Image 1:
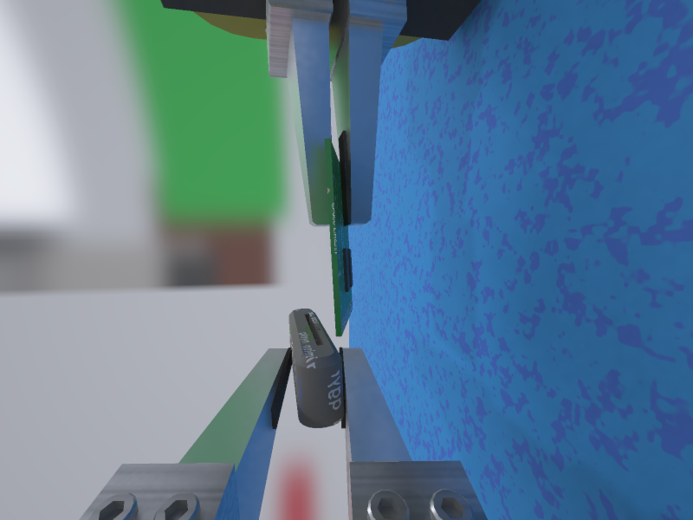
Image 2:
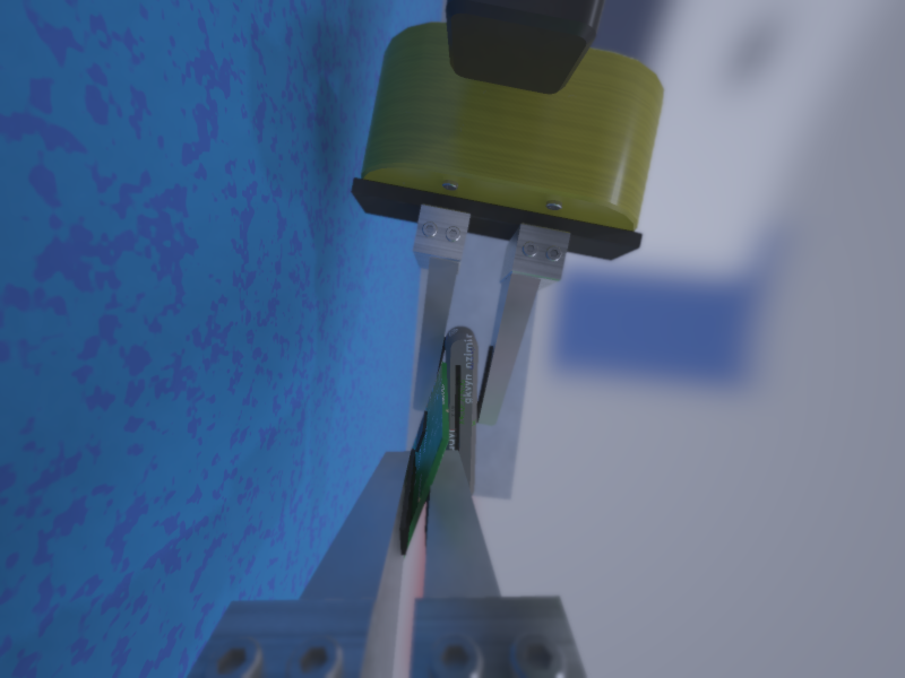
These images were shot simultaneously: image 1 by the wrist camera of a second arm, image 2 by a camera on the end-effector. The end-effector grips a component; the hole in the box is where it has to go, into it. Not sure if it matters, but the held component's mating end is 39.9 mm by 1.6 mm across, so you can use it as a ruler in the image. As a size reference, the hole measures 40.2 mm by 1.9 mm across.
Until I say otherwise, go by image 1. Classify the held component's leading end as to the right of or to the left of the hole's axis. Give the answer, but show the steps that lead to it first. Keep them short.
Leading end at [346, 320], hole at [312, 326]
Gap along the axis ≈ 1.8 mm
Pushed straight in, it lands at [346, 325]
Its miss has a component of 34.1 px to the right
Scale that way ≈ 3.01 px/mm
Offset = 34.1 / 3.01 = 11.3 mm
Final answer: Right
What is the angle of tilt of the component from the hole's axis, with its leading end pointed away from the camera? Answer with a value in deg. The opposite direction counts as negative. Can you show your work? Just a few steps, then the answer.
Leading end at [346, 320]
50 mm back along its center line: [337, 169]
If it were straight, that would be at [340, 167]
The difference has a component of 1.1 px further from the camera
At about 0.84 px/mm, that's 1.1 / 0.84 = 1.3 mm
Its back end leans asin(1.3 / 50) = 1° that way, so its leading end points nearer to the camera
Final answer: -1
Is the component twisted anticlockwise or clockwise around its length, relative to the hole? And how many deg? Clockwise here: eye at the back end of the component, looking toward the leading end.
18° clockwise
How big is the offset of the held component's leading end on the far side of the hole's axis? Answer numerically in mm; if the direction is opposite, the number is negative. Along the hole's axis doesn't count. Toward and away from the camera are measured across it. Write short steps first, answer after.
Image 1: leading end at [346, 320], hole at [312, 326]
Image 2: leading end at [425, 414], hole at [457, 420]
Let g be the gap along the axis, d the offset away from image 1's camera, and s the offset to the right in image 1
s ≈ 11.3 mm
In image 1 it looks 1.3 mm out along the axis: 0.97 g + 0.25 d - 0.01 s = 1.3
In image 2 it looks -2.7 mm out along the axis: 0.41 g + 0.89 d - 0.21 s = -2.7
Solving: g = 1.8 mm, d = -1.2 mm
Final answer: -1.2
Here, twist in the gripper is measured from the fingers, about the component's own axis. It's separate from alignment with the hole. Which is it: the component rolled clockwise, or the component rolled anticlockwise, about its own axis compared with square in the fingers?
Clockwise
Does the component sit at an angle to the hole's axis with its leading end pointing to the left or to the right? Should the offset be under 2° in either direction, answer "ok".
ok
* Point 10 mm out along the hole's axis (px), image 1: [310, 296]
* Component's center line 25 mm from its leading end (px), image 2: [422, 451]
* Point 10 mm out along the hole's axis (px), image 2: [458, 432]
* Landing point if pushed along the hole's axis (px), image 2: [426, 412]
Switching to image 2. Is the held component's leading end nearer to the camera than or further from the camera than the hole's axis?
Nearer
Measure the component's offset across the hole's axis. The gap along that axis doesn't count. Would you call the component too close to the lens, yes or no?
Yes
